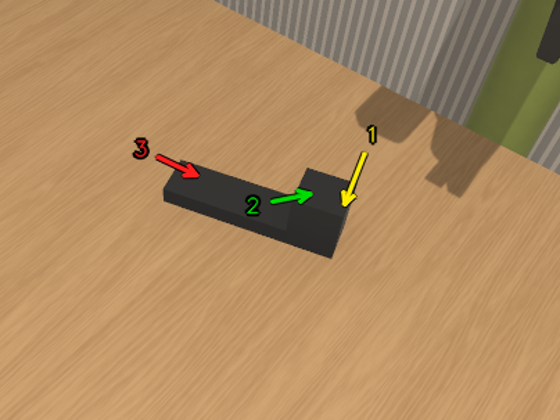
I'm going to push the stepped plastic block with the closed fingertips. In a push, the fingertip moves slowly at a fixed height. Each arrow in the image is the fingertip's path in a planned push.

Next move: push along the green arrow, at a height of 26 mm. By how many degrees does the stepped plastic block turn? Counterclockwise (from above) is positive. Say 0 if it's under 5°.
0
